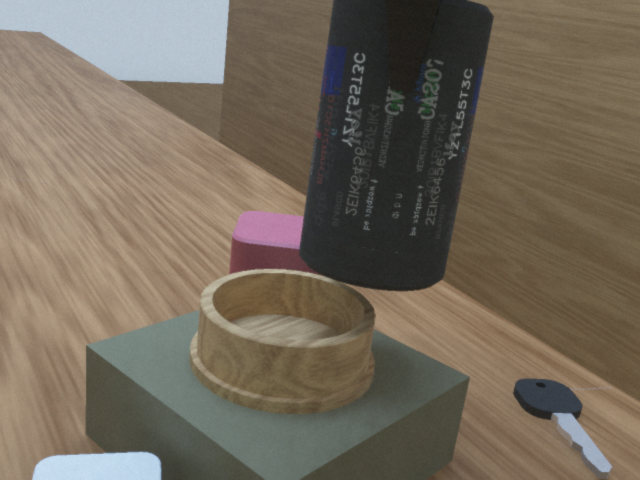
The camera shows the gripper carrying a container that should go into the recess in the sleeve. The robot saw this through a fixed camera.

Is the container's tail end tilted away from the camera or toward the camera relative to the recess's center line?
away

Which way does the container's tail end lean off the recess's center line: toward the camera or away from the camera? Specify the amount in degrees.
5° away

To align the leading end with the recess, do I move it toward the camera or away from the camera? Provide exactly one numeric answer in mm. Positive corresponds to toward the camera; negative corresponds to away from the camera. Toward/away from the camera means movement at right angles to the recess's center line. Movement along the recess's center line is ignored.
5.9
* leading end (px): (370, 268)
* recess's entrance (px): (288, 303)
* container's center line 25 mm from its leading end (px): (383, 187)
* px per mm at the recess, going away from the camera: 1.4
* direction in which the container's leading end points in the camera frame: [-0.14, 0.96, 0.25]
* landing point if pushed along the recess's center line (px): (364, 305)
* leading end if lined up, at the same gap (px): (293, 265)
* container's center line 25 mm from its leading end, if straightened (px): (382, 189)
